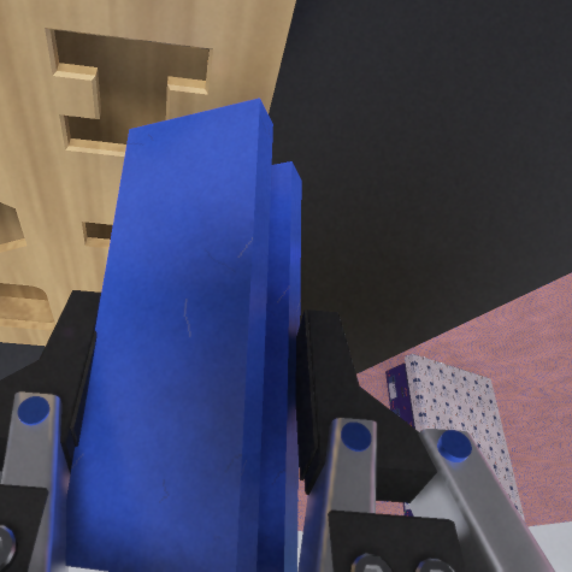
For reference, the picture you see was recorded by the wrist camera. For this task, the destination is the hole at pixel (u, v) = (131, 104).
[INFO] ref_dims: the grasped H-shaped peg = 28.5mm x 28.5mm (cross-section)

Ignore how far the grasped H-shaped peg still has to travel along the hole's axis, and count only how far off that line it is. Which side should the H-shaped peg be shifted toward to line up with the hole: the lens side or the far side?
the lens side
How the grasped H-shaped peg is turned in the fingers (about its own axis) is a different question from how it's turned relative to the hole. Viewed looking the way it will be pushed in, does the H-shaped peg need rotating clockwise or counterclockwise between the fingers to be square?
clockwise
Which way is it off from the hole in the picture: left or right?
Right
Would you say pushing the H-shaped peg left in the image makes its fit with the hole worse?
No
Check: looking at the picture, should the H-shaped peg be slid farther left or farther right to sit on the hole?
Farther left
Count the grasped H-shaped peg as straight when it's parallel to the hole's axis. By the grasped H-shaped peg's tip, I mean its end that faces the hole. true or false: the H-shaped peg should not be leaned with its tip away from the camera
false
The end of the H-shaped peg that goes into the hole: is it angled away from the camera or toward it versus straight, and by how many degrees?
Toward the camera, 9°
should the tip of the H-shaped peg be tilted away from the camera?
yes
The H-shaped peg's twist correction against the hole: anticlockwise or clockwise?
The twist correction is clockwise.
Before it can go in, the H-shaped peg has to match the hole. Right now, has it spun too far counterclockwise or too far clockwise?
counterclockwise
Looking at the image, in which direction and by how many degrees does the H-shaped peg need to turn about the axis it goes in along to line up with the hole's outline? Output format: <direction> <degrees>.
clockwise 29
